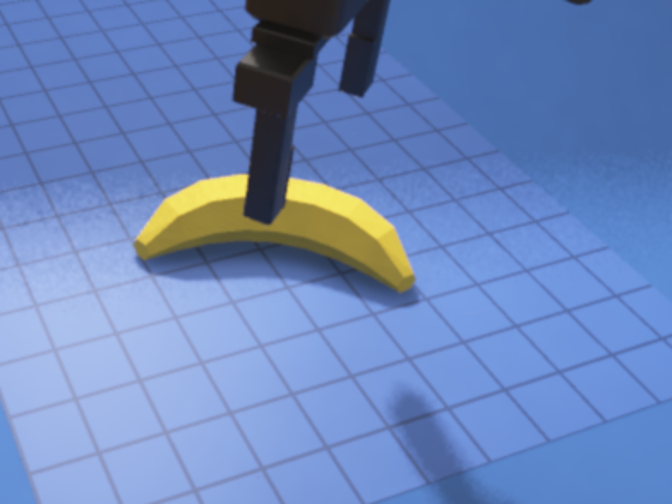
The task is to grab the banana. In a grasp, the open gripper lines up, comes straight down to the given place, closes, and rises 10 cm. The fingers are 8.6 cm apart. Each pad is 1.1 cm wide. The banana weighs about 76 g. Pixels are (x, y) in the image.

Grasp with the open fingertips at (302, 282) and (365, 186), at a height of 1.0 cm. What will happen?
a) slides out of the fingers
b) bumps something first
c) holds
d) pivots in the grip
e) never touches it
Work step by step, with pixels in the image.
Way in: clear.
The fingers overlap it by 1.9 cm from their tips.
Width at the pads: 3.2 cm
Once gripped, the pads press on it head-on.
Weight: about 76 g
Center of mass: (276, 220), 3.0 cm horizontally from the middle of where it's gripped
The pads can hold that.
Answer: c
